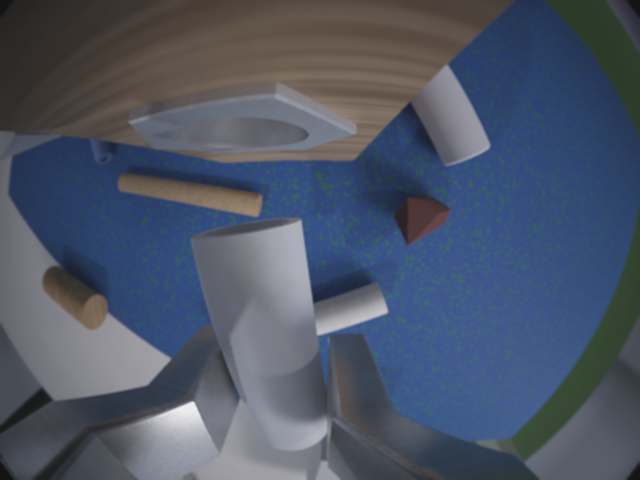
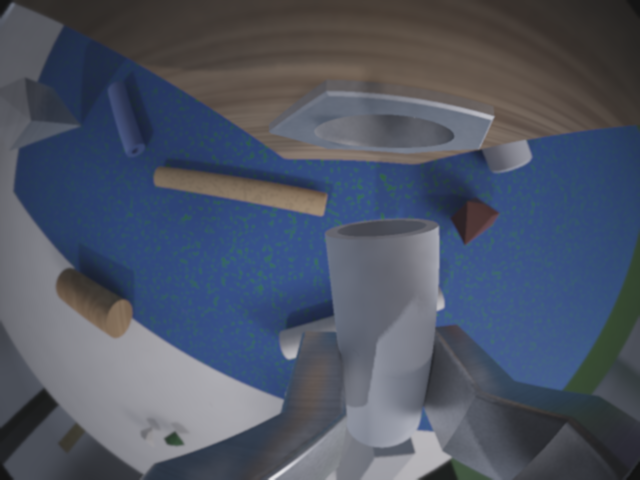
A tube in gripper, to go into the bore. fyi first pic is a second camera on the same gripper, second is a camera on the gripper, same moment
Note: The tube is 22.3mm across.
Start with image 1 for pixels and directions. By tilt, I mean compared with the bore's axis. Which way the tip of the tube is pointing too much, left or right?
It points too much to the left.

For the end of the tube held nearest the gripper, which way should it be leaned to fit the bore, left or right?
left

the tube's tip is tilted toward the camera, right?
no

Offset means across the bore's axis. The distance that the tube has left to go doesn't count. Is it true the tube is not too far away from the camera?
No

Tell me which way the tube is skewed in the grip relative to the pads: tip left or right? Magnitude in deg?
7.8° left
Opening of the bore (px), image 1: (240, 136)
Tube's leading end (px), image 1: (245, 227)
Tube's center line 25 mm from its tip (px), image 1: (268, 336)
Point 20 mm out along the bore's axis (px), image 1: (240, 241)
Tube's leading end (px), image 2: (381, 227)
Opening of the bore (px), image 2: (384, 135)
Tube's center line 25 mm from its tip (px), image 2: (385, 335)
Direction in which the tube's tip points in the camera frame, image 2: [-0.12, -0.97, -0.19]
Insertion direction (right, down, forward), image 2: [0.02, -0.98, -0.21]
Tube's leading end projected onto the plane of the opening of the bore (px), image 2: (384, 137)
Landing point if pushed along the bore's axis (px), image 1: (245, 138)
